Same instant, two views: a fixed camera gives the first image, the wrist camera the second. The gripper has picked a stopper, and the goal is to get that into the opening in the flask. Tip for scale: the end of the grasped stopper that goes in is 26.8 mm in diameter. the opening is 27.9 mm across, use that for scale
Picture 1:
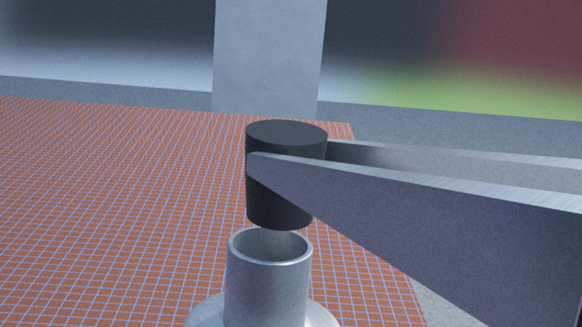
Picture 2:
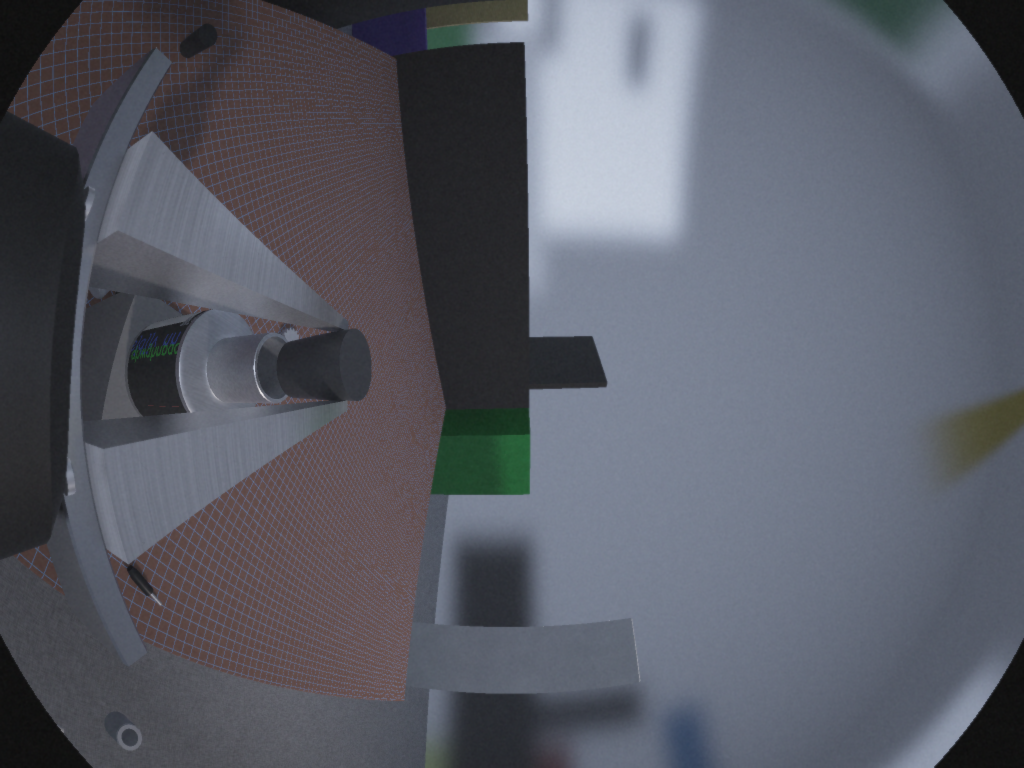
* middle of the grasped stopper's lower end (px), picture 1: (279, 215)
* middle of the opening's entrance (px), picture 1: (270, 243)
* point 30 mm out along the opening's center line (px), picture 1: (276, 166)
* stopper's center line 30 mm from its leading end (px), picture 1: (286, 136)
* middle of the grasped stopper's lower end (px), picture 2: (293, 369)
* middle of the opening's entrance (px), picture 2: (276, 367)
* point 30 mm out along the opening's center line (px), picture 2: (331, 365)
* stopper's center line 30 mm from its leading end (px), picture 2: (352, 364)
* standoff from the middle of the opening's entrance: 11.7 mm
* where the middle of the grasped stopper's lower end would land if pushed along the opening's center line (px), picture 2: (273, 370)
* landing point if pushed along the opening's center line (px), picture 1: (277, 244)
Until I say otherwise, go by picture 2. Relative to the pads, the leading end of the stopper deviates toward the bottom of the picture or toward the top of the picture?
down
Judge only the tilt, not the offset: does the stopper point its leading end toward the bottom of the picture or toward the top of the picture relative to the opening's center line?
down
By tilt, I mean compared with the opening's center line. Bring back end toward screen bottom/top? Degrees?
Toward screen bottom, 1.5°
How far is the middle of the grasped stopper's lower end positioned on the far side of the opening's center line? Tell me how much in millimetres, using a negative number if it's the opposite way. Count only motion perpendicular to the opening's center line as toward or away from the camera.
-2.3
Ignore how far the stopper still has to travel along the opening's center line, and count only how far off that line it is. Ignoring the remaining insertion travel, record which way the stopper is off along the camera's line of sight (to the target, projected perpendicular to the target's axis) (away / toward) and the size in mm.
Toward, 2.3 mm
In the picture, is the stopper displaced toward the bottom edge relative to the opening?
Yes
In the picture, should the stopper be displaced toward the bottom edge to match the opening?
No
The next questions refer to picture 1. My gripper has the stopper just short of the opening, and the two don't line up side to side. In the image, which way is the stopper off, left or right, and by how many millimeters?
Right, 2.5 mm
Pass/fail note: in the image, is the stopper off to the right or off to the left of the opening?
Off to the right
